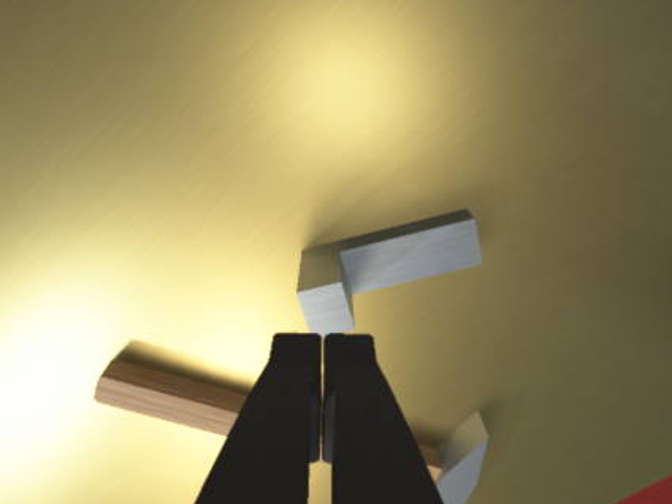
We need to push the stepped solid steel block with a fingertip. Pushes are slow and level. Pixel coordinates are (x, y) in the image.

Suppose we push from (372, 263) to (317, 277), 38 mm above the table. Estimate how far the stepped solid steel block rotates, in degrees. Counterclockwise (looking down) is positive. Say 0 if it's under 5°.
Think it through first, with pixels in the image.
In the image, it goes mostly left.
The center of mass is at (369, 268). Projected to the push's height, it's at (372, 287).
The push's line passes above the center of mass.
Pushing left, above the center of mass, turns it counterclockwise.
Answer: 12
